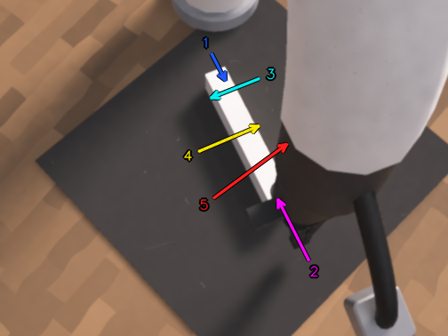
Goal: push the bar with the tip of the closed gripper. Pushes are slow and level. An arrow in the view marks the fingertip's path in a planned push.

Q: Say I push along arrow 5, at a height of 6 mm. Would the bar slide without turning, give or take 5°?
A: No.
